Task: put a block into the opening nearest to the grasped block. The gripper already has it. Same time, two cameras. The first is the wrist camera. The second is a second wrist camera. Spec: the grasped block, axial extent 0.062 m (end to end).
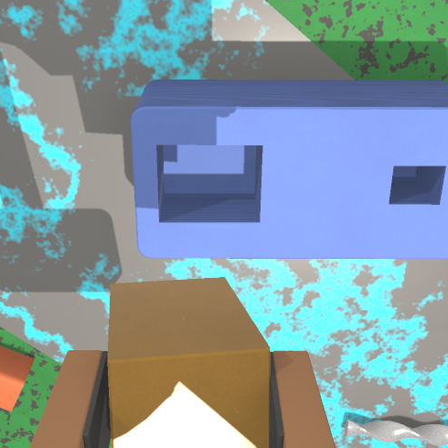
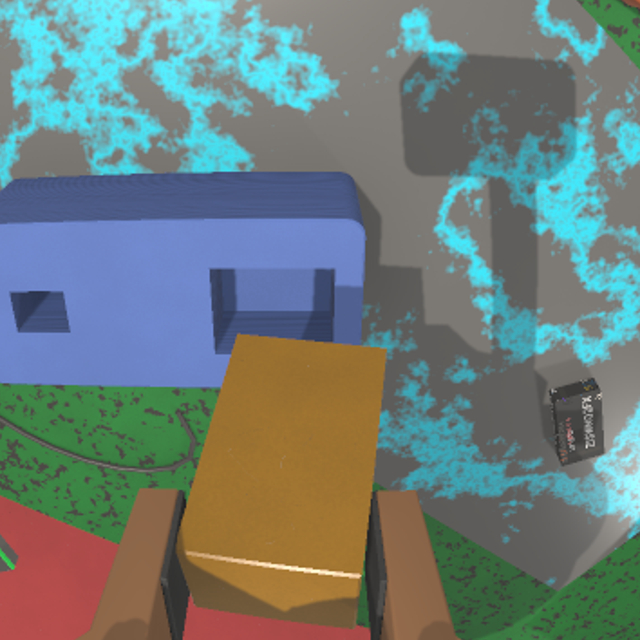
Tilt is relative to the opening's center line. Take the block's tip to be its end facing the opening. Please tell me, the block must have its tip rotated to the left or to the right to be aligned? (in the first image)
To the right.
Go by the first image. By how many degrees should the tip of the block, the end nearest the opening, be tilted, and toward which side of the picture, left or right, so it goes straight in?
7.7° to the right
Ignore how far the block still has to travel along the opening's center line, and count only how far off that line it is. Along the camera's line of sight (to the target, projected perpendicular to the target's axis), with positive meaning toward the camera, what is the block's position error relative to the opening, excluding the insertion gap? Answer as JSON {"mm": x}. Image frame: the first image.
{"mm": -21}
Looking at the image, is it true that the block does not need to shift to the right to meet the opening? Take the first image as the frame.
No
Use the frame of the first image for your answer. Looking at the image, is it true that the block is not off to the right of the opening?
Yes
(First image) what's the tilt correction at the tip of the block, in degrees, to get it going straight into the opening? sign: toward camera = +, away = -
+15.1°
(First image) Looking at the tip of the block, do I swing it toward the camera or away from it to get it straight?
Toward
